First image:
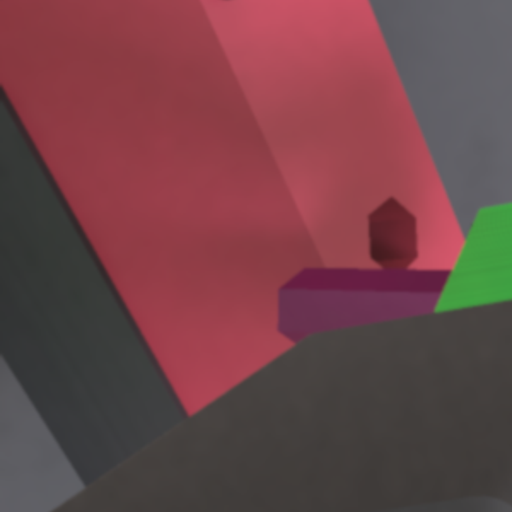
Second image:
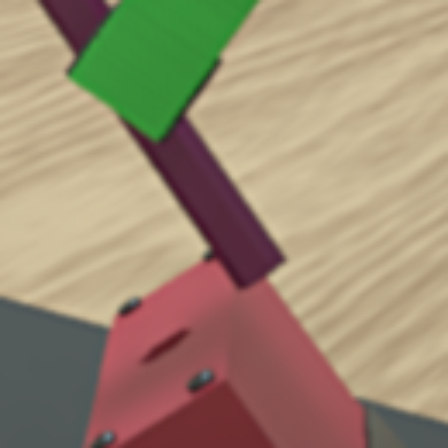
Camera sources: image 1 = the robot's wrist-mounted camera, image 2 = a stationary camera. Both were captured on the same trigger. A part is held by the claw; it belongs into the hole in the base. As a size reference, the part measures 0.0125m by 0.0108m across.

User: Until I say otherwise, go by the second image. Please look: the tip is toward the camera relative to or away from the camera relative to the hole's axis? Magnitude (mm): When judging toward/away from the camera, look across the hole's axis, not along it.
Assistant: Toward, 6.6 mm
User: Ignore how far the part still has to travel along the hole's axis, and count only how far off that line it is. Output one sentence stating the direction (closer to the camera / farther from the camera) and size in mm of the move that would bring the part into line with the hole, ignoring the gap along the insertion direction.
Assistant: Move it 6.6 mm farther from the camera.
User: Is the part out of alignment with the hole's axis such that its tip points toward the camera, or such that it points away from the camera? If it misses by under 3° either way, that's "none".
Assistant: Toward
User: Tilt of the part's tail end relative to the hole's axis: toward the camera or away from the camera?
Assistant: Away
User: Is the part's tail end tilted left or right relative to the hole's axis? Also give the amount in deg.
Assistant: Right, 1.3°
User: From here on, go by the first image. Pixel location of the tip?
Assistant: x=304, y=308
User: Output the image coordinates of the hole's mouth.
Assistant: x=393, y=237
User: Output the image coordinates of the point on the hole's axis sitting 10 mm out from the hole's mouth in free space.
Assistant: x=440, y=232
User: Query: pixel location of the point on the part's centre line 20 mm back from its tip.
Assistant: x=412, y=312
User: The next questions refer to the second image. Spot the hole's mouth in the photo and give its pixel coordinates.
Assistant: x=165, y=346
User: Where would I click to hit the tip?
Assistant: x=263, y=275
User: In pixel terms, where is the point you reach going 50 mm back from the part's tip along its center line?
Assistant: x=127, y=81
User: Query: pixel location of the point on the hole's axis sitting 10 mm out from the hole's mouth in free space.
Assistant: x=137, y=308
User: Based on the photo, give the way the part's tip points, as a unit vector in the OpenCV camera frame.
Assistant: [0.56, 0.83, -0.07]
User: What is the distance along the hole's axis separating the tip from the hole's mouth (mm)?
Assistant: 2.0 mm
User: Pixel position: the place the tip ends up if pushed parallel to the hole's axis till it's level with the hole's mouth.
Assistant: x=268, y=283
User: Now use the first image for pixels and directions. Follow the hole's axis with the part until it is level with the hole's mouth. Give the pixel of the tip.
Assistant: x=294, y=309
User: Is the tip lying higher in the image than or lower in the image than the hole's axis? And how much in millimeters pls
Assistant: Lower, 10.3 mm
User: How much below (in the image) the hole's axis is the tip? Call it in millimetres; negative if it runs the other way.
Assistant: 10.3
